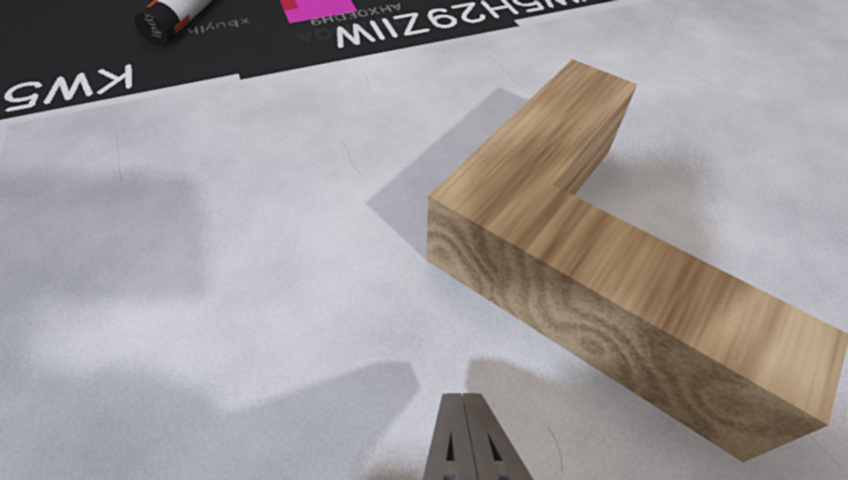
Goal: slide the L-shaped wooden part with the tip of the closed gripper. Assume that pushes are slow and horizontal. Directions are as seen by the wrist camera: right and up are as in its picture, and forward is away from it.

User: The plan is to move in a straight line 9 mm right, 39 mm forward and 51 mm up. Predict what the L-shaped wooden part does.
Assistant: It slides, and turns clockwise by about 15° (seen from above).

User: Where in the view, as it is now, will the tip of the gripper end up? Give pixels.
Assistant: (479, 195)
